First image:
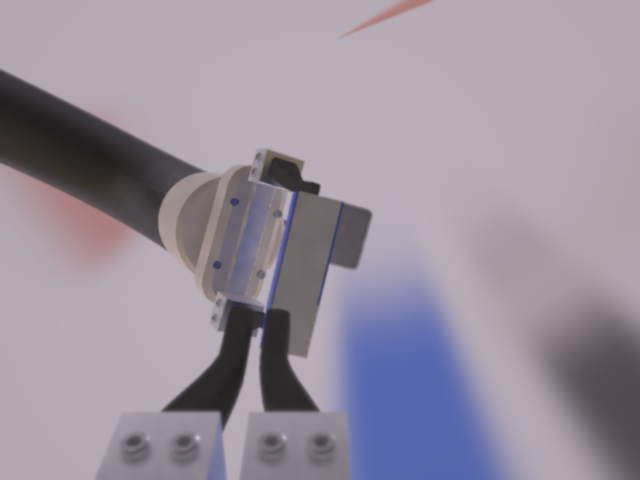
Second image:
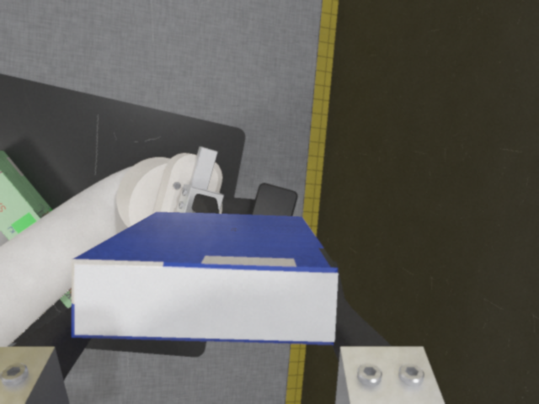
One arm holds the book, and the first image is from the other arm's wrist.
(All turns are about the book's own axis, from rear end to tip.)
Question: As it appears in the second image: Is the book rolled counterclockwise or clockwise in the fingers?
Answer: Clockwise

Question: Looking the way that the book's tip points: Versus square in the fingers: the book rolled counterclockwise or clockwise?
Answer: Clockwise

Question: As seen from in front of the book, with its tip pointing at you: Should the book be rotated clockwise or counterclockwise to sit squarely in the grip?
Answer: Clockwise
